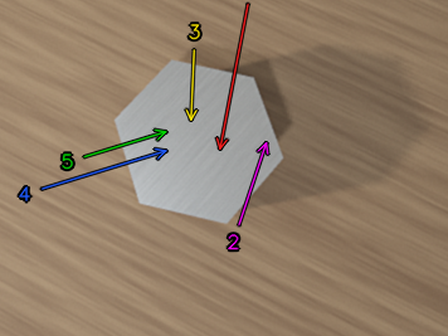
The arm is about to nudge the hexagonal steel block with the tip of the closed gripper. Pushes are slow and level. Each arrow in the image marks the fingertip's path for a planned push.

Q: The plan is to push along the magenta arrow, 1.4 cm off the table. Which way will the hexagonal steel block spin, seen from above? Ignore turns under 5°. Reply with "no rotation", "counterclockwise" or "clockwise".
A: counterclockwise
